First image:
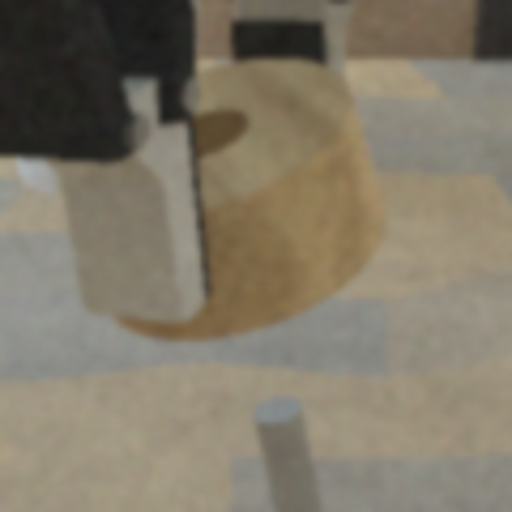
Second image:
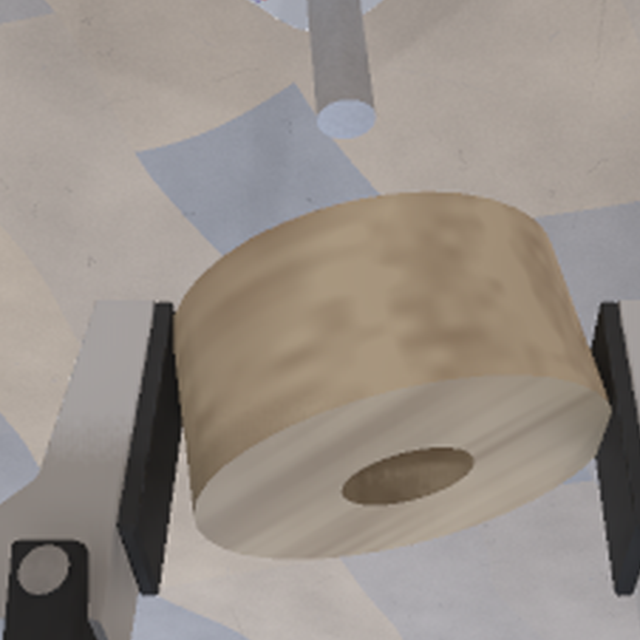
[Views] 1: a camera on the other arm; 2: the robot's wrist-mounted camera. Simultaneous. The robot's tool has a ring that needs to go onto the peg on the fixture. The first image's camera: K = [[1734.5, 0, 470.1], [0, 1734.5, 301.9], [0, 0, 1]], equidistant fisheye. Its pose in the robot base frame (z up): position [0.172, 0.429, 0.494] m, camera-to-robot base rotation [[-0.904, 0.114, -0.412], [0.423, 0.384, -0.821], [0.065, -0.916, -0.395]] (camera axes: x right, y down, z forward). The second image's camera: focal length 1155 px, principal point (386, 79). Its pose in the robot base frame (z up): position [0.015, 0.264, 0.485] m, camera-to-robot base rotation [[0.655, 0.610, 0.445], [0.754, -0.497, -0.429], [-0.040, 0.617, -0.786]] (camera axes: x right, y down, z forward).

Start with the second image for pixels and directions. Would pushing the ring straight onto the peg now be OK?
Not yet. Tilt the ring's back end 6° left and 4° towards the camera, pivoting on its leading end. Then push it straight on.
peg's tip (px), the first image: (277, 409)
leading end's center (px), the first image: (242, 252)
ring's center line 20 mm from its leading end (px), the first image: (206, 143)
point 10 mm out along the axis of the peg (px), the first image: (266, 358)
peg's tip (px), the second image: (346, 119)
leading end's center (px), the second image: (367, 303)
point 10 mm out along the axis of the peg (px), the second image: (352, 176)
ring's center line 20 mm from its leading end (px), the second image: (405, 462)
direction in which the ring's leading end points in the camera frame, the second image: [-0.22, -0.76, 0.62]
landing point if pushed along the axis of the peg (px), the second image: (347, 120)
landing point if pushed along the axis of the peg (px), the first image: (275, 410)
